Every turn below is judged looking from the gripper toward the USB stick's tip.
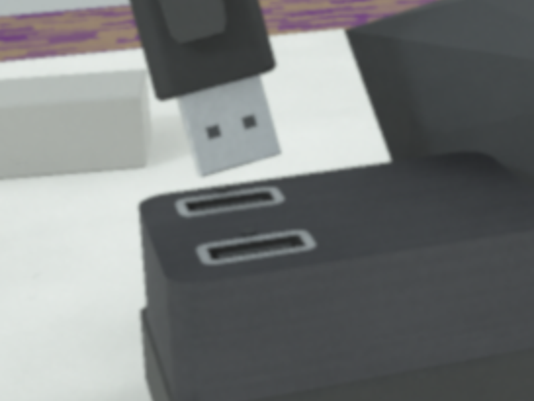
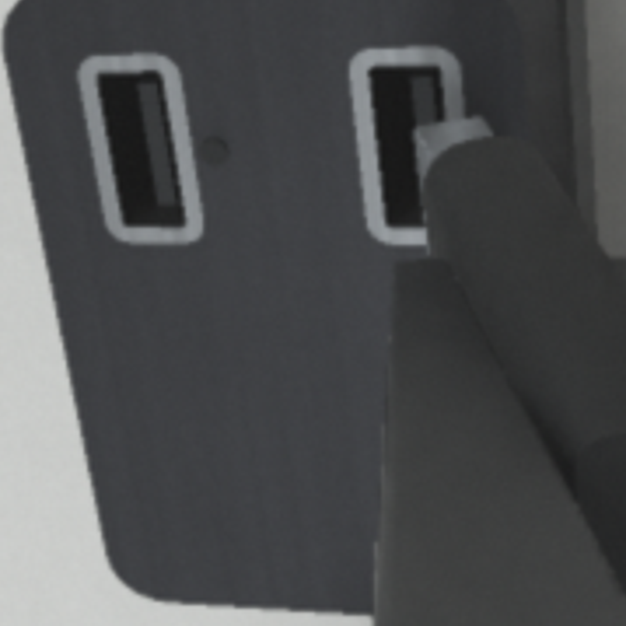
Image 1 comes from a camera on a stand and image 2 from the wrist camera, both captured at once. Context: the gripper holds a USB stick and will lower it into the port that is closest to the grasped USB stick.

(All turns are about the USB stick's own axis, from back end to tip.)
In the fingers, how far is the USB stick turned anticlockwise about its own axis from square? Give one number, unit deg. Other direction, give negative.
9

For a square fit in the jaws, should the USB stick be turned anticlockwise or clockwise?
Clockwise
